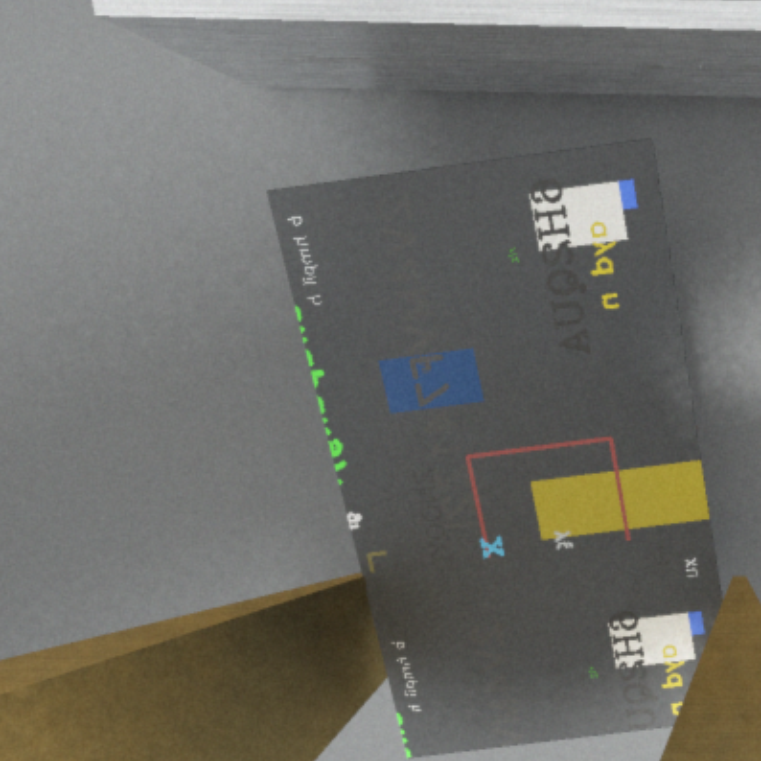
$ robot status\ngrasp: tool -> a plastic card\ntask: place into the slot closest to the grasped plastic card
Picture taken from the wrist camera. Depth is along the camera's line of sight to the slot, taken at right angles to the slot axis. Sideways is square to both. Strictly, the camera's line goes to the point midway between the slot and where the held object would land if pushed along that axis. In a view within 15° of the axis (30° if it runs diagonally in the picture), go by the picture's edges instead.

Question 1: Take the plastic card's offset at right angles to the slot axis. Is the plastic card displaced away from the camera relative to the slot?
No
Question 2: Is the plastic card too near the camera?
Yes
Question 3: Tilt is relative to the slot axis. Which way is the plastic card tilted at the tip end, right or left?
Left
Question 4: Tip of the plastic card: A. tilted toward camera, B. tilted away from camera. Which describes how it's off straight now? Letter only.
B
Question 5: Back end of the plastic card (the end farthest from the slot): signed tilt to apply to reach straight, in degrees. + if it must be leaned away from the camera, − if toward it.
5.6°
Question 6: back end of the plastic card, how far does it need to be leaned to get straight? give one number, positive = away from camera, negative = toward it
+5.6°
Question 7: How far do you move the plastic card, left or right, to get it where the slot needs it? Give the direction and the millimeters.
2 mm right
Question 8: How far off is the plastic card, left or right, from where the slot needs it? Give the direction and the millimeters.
2 mm left
